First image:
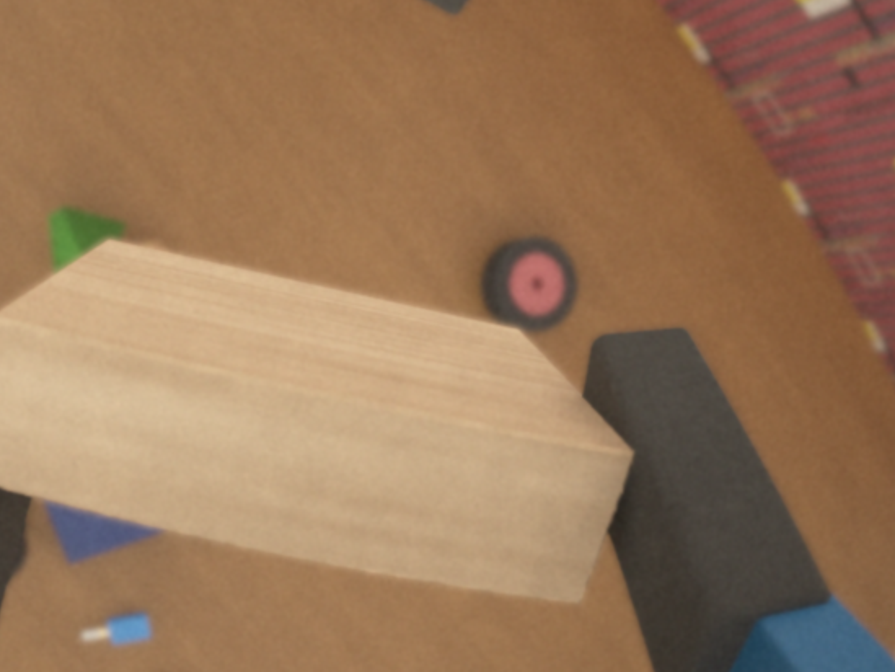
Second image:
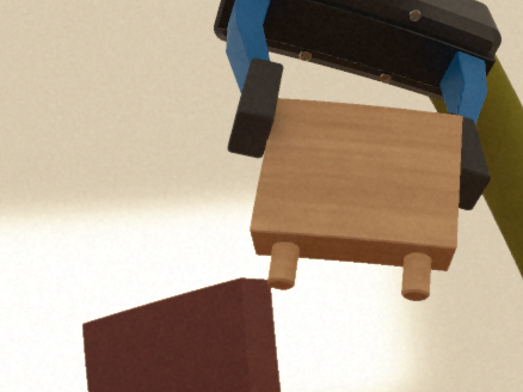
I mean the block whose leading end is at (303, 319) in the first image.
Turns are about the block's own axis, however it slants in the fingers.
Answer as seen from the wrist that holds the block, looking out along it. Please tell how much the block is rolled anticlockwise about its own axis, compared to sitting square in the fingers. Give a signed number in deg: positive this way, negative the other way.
-16

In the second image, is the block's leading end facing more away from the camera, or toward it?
Toward

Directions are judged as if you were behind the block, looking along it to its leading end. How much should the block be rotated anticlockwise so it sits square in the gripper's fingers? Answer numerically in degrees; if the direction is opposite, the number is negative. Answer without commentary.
16

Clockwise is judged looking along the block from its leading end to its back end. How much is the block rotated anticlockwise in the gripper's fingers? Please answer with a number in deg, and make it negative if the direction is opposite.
16
